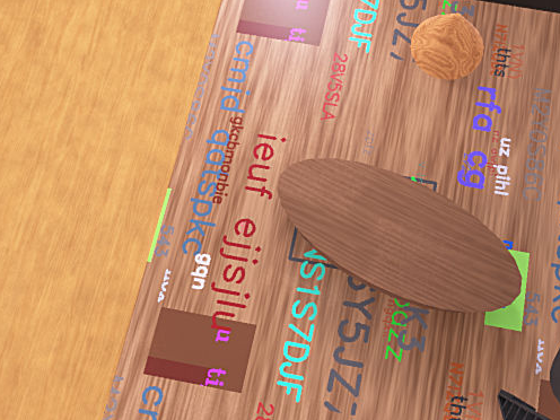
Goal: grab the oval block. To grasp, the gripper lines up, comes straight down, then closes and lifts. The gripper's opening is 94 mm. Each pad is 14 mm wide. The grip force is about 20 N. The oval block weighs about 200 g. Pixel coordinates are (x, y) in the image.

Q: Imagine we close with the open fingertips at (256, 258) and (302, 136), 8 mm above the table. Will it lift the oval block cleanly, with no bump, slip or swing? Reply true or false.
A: false
